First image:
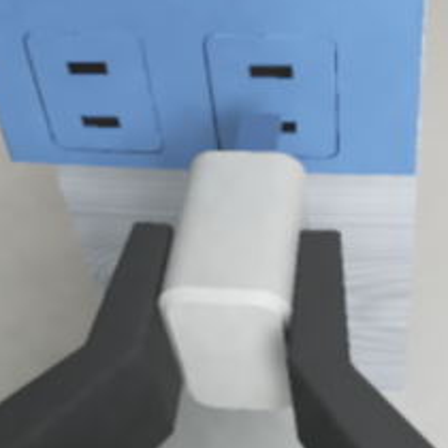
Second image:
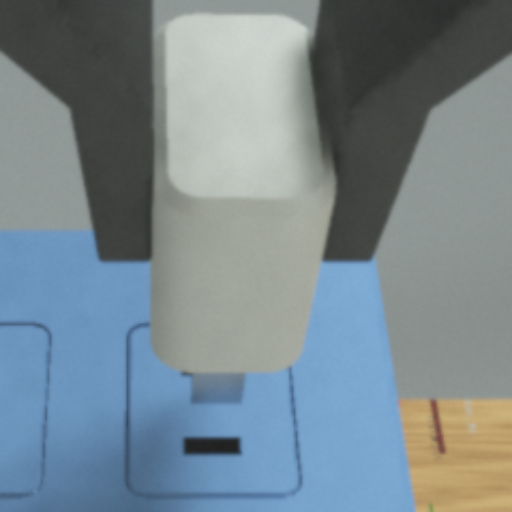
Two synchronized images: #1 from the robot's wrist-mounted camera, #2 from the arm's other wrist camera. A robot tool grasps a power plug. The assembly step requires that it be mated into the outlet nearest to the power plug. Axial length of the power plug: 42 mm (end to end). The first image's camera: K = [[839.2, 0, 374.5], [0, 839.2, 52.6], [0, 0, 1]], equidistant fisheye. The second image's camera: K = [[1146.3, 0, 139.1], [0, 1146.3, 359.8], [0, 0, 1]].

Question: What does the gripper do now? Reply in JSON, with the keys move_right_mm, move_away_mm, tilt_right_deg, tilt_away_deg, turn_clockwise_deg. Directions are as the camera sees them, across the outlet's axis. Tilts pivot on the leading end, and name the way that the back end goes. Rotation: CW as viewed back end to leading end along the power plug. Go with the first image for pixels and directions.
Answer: {"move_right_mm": 0.1, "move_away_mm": -0.3, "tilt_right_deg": 0, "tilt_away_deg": 0, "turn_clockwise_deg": 0}
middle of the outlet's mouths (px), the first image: [273, 100]
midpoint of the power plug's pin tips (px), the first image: [265, 144]
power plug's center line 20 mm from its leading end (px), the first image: [251, 234]
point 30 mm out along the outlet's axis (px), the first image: [252, 228]
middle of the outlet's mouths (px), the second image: [210, 405]
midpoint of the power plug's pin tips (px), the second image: [213, 358]
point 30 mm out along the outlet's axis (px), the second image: [224, 258]
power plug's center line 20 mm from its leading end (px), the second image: [224, 254]
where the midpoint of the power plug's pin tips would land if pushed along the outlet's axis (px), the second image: [209, 407]
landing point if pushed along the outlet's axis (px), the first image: [272, 101]
